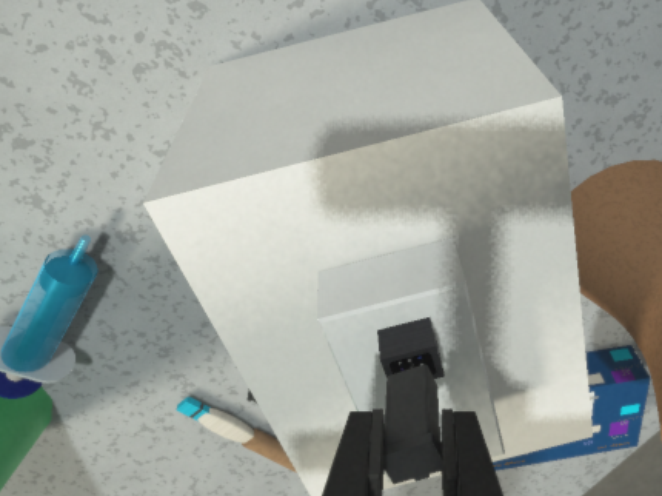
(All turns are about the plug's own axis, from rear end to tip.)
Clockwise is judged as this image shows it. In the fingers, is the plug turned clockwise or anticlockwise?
Anticlockwise
